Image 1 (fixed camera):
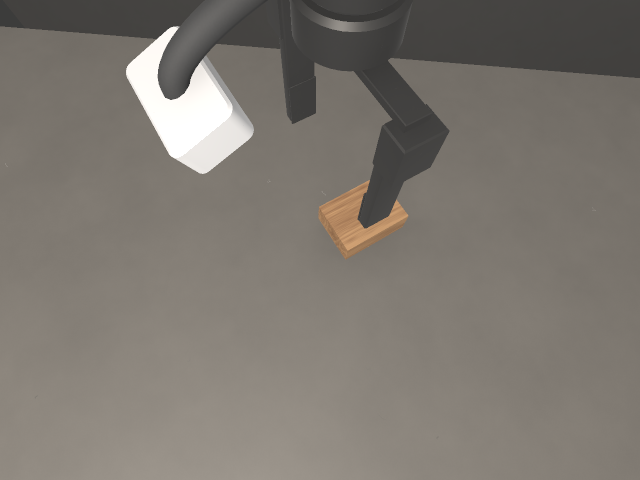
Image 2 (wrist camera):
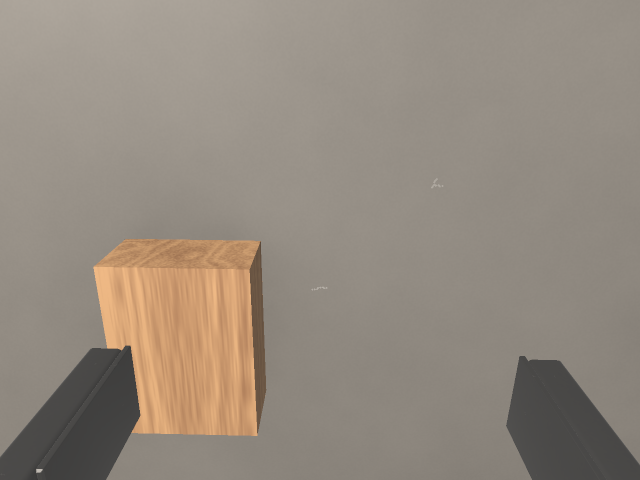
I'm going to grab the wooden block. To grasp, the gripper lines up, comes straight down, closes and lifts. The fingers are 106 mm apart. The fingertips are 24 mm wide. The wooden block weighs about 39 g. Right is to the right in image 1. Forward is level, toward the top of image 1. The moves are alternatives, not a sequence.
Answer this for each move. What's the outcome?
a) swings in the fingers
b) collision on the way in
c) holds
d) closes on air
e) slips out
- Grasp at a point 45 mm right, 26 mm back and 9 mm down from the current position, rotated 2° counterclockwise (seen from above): d
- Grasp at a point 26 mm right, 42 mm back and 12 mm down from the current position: d
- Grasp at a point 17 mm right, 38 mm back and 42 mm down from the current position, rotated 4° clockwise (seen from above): b
